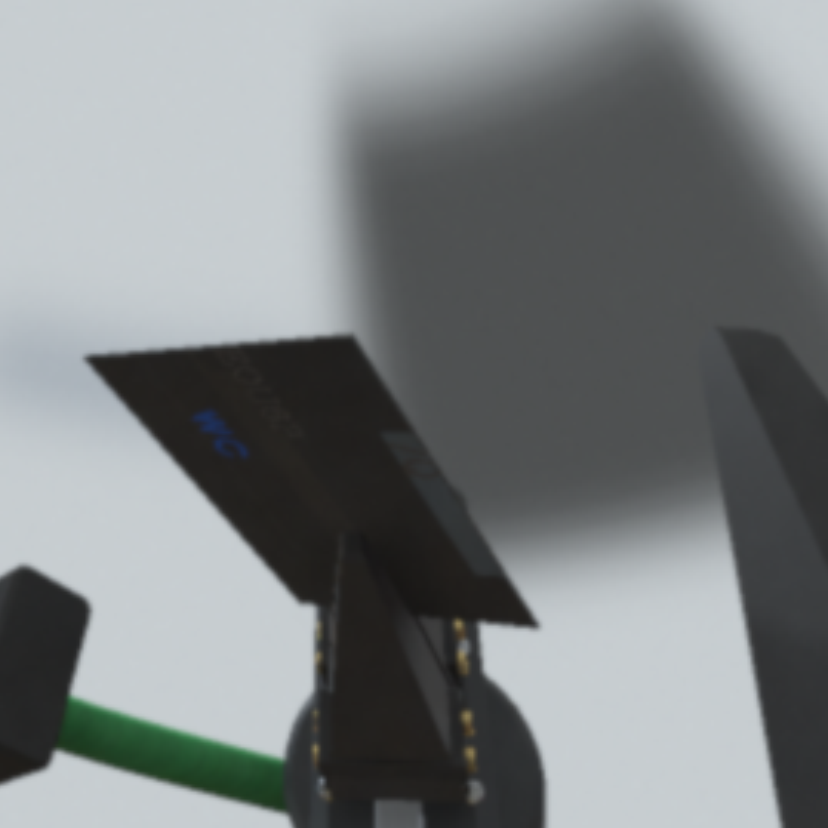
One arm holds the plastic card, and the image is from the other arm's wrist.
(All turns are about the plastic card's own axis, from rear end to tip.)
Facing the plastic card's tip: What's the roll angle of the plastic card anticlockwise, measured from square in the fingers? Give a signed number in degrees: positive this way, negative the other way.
-15.6

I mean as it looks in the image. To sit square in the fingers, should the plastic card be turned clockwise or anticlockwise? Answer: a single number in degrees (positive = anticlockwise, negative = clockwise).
15.6

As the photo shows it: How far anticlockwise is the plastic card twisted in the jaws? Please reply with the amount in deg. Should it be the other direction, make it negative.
-15.6

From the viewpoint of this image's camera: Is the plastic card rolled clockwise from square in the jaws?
yes
